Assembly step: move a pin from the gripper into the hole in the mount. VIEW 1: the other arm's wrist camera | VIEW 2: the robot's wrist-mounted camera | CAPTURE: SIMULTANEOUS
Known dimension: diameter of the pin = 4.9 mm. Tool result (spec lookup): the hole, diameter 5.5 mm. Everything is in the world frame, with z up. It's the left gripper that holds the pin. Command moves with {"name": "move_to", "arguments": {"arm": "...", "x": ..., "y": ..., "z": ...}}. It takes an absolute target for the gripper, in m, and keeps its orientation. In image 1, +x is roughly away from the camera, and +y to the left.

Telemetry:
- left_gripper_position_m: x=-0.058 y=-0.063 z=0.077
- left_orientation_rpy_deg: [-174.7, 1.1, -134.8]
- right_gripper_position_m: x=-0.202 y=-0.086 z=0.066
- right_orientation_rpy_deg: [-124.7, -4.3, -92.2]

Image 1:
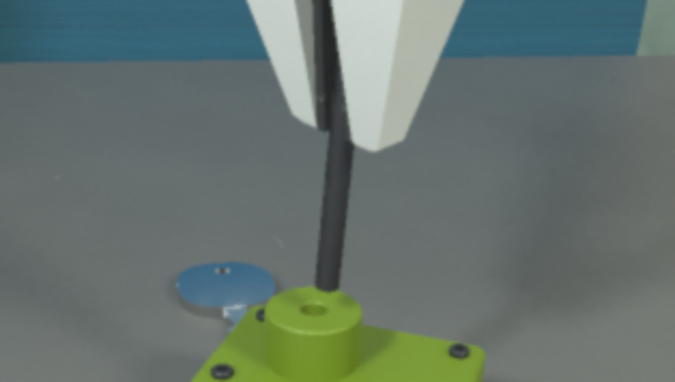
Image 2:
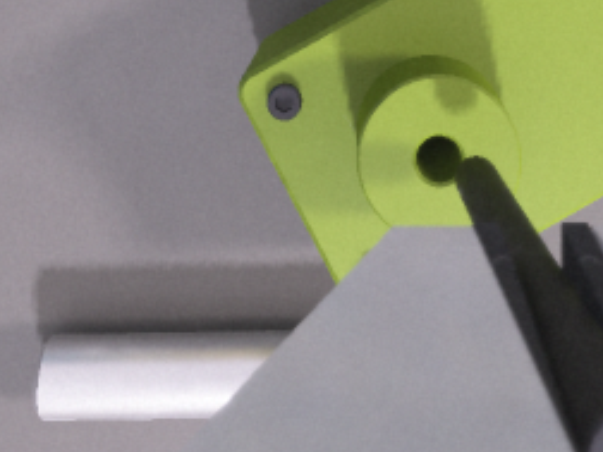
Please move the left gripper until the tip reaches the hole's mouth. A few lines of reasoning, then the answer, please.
Now at x=-0.058 y=-0.063 z=0.077
Move by x=0.003 y=0.003 z=-0.006
x: -0.058 + 0.003 = -0.055
y: -0.063 + 0.003 = -0.060
z: 0.077 - 0.006 = 0.071
Answer: {"name": "move_to", "arguments": {"arm": "left", "x": -0.055, "y": -0.060, "z": 0.071}}
